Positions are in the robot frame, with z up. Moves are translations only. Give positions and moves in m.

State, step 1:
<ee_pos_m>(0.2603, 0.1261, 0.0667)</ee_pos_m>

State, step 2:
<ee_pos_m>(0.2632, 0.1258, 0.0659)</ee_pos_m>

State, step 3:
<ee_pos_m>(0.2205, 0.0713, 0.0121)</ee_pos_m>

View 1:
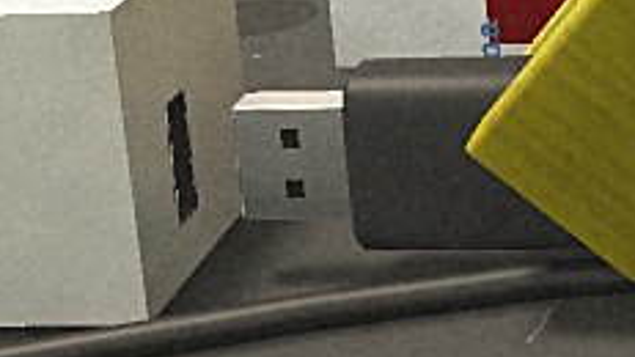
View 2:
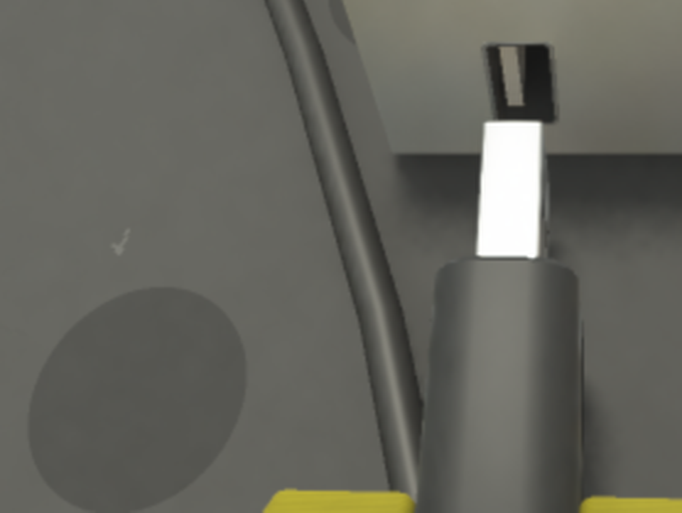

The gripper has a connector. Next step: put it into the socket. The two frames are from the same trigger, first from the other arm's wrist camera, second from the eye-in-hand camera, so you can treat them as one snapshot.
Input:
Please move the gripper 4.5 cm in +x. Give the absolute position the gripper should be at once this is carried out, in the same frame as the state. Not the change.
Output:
(0.2655, 0.0713, 0.0121)
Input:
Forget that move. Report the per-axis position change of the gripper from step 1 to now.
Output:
(-0.0398, -0.0548, -0.0546)
